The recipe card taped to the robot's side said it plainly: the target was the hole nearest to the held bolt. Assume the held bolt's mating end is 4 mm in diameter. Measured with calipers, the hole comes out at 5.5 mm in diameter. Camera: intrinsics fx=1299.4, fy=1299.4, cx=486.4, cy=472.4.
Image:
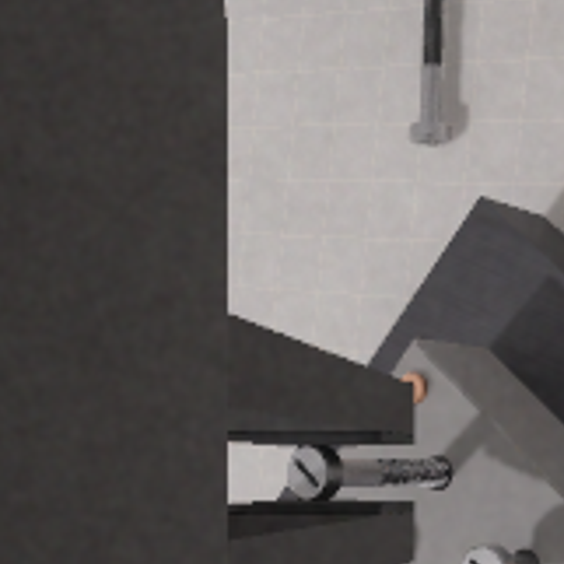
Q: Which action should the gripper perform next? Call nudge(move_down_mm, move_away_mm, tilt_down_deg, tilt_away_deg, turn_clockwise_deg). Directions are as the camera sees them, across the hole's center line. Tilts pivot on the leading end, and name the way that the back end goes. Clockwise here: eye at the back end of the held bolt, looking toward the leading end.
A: nudge(0.0, 0.4, 0, 0, 0)
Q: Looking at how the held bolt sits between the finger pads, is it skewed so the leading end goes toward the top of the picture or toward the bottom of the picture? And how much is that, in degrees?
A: 0.0°
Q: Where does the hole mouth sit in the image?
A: (438, 472)
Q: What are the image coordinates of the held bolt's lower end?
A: (439, 472)
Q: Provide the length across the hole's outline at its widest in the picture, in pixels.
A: 36
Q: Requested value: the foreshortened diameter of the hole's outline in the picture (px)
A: 29
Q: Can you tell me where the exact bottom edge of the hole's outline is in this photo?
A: (438, 491)
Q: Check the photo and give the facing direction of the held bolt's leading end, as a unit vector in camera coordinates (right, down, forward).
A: [0.56, 0.00, 0.83]
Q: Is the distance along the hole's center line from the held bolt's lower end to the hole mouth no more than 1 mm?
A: Yes
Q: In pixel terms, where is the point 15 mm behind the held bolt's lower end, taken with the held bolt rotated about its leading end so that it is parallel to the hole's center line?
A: (377, 473)
